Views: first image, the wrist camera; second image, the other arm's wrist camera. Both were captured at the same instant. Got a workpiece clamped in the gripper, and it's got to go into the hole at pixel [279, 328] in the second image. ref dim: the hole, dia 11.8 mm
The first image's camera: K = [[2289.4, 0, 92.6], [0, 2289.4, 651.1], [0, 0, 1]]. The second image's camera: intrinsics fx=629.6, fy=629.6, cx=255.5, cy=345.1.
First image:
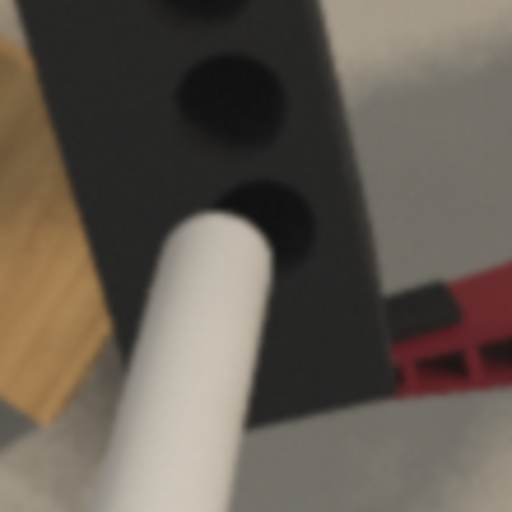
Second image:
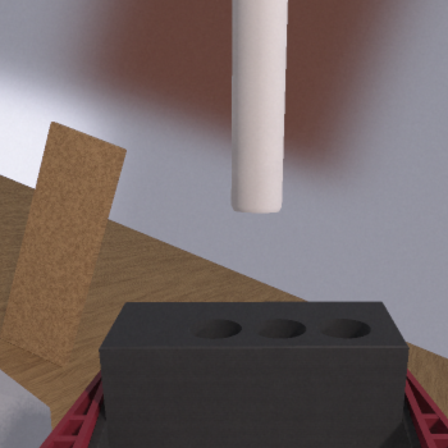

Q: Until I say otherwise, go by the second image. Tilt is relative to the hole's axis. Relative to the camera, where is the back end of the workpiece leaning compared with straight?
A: Away from the camera
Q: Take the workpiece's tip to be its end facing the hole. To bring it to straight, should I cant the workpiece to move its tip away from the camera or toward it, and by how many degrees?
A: Tip away from the camera, 6°
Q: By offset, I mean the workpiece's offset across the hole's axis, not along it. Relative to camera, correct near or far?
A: Near
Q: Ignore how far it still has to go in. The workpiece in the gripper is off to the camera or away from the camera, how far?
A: Away from the camera, 2.6 mm.
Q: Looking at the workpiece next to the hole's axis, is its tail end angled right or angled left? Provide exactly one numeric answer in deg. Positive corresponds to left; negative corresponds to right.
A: -1
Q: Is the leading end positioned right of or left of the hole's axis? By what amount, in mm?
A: 5.0 mm left
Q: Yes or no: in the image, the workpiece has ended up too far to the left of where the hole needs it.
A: Yes
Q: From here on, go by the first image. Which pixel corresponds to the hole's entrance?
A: [229, 109]
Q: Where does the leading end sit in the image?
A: [217, 261]
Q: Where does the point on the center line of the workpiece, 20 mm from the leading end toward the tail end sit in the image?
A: [194, 357]
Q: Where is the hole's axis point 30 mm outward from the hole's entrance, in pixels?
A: [233, 229]
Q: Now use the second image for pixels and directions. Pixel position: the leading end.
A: [256, 210]
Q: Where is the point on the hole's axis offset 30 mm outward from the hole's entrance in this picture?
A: [281, 188]
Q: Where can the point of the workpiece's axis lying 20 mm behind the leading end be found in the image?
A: [258, 107]
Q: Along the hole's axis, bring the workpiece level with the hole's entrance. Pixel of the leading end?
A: [256, 324]
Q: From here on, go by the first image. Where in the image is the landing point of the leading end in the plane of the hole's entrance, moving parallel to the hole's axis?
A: [215, 159]
